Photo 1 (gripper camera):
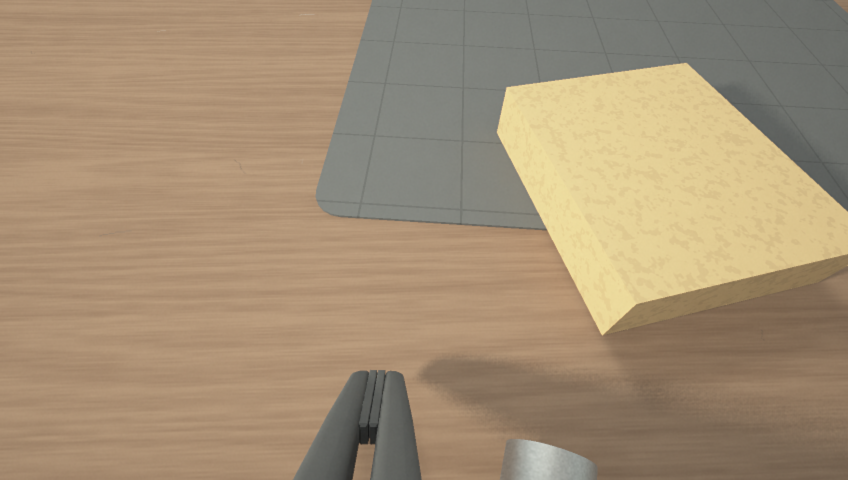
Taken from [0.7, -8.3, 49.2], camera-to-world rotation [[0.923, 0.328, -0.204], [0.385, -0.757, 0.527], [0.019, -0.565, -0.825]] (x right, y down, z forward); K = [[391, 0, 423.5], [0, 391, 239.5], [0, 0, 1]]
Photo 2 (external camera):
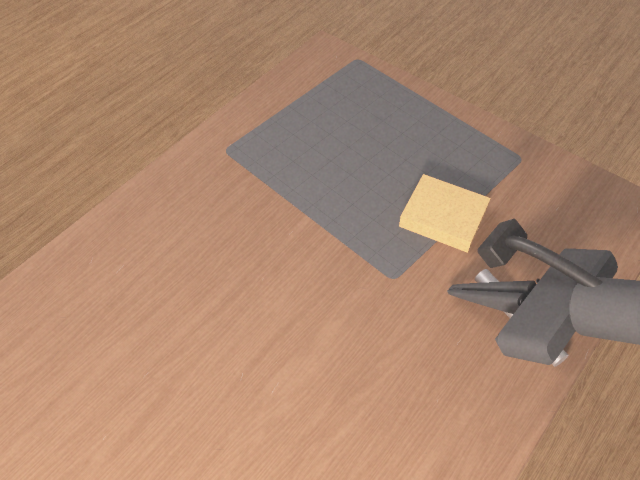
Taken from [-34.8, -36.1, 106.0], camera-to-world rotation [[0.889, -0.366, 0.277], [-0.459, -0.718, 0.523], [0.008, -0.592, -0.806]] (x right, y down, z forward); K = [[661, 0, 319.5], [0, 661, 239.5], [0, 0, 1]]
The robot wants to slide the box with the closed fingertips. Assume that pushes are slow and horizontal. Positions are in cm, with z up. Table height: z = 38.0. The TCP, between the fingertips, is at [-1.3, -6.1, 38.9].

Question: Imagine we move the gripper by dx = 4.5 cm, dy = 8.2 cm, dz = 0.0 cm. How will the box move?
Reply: It slides along with almost no turn.

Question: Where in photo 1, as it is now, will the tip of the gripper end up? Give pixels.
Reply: [602, 204]

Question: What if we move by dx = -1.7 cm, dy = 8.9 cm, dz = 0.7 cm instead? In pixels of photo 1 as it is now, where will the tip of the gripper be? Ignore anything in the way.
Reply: [441, 127]
